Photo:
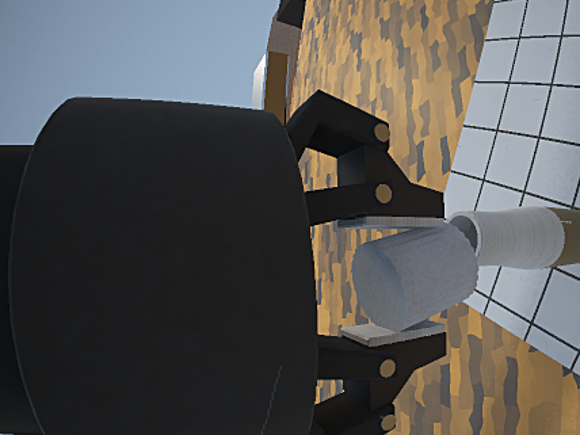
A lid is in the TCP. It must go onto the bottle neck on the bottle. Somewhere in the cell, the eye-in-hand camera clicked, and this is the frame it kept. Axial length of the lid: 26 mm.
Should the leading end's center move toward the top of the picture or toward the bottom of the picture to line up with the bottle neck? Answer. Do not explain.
Up
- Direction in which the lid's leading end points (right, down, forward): [0.80, -0.22, 0.55]
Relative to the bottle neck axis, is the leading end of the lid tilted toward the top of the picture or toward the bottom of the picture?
Up
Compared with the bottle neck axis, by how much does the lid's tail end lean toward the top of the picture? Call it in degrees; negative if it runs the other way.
-13.1
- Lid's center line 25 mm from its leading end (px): [379, 288]
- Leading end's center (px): [447, 262]
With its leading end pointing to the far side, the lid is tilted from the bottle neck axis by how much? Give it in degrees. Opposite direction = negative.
+0.1
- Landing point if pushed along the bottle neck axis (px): [469, 260]
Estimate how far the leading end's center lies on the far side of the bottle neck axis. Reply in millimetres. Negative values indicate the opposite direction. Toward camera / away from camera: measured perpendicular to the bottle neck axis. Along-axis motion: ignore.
-3.6
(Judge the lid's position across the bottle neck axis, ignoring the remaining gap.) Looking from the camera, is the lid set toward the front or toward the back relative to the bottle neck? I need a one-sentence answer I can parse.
It is set toward the front.
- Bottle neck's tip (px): [460, 239]
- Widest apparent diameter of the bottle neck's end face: 58 px
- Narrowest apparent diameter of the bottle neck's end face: 41 px
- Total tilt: 13.1 degrees
